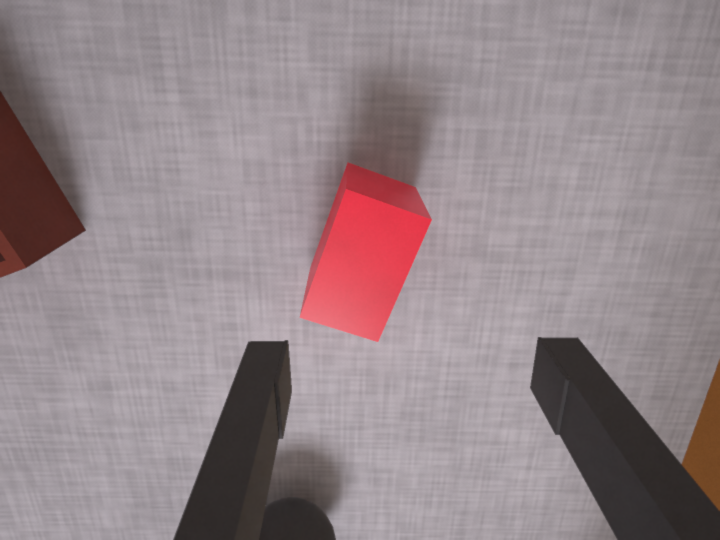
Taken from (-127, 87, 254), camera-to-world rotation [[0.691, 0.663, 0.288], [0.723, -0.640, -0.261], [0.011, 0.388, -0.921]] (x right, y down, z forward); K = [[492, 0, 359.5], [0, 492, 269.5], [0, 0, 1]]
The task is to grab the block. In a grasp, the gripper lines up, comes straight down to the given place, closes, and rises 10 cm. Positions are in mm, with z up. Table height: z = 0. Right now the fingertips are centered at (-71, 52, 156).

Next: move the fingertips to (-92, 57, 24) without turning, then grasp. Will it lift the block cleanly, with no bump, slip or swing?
No.
